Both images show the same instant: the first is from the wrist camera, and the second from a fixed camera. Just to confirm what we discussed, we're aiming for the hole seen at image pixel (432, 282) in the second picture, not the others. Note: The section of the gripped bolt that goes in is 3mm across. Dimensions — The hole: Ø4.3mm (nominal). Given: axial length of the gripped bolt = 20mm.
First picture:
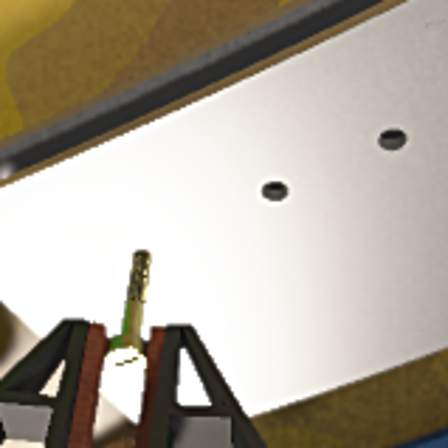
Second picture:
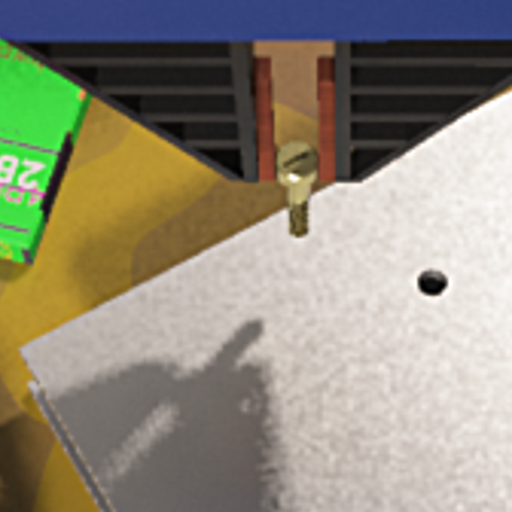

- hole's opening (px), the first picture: (274, 191)
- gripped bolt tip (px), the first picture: (142, 254)
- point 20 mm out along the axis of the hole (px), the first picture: (273, 289)
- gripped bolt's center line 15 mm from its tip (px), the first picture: (130, 335)
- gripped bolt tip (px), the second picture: (298, 228)
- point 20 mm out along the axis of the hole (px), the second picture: (436, 215)
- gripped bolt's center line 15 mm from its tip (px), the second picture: (297, 175)
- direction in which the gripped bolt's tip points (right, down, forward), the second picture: [0.05, 0.47, 0.88]
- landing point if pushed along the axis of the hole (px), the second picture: (300, 277)
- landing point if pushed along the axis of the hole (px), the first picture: (153, 185)
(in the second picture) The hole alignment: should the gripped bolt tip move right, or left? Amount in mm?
right, 18.3 mm
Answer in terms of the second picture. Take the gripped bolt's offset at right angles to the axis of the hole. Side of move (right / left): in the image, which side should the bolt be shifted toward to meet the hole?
Right
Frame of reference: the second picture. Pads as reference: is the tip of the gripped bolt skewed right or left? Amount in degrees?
0 deg
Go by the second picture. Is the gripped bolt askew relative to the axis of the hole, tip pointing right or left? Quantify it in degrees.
0 deg
